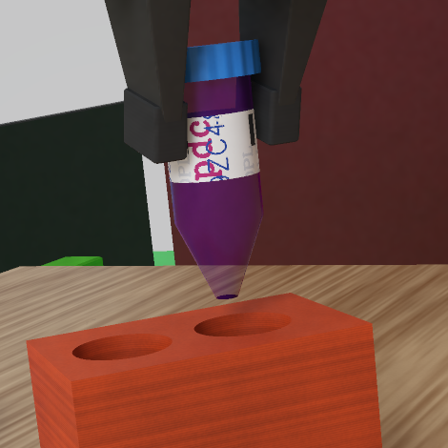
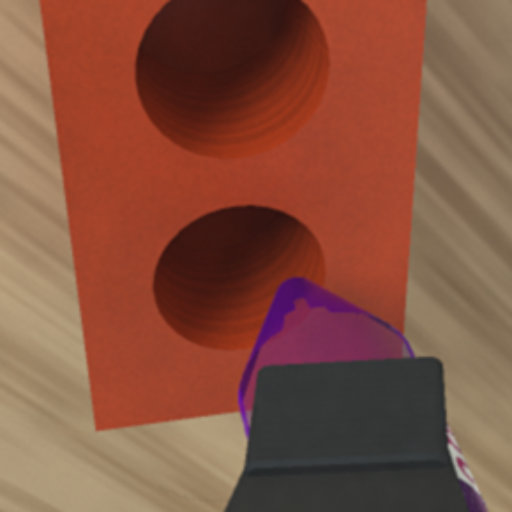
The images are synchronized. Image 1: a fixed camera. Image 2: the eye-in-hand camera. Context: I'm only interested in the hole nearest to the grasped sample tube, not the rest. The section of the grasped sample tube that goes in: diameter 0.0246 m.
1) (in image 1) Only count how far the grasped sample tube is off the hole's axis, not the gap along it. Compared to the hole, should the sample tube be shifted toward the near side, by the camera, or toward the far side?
Toward the near side, 7 mm.

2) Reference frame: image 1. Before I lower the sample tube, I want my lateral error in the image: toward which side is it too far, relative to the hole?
The left.

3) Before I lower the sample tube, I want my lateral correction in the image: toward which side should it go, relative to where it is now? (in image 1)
The right.

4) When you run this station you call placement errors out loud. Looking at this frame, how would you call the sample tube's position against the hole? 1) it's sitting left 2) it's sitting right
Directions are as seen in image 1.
1
